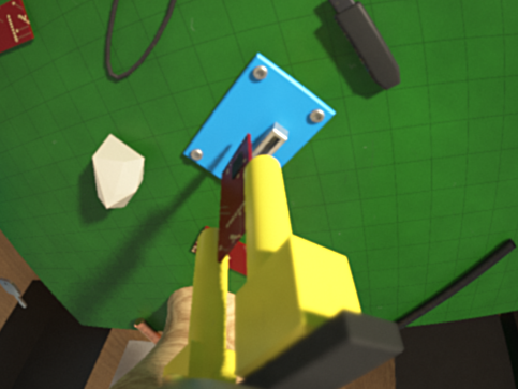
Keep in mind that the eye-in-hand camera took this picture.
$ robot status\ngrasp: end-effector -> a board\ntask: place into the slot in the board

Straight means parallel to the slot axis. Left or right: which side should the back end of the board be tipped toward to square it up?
Left

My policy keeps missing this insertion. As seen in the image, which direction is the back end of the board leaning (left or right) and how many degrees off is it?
Right, 11 degrees

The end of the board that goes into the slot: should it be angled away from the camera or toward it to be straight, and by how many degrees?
Toward the camera, 3°

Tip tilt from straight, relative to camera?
3° away from the camera.

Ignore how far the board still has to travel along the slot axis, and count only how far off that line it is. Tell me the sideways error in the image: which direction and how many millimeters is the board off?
Left, 10.7 mm

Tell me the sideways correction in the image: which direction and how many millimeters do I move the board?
Right, 10.7 mm

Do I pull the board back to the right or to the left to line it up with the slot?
right

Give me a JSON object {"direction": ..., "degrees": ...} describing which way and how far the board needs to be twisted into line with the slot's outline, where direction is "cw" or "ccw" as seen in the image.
{"direction": "cw", "degrees": 5}
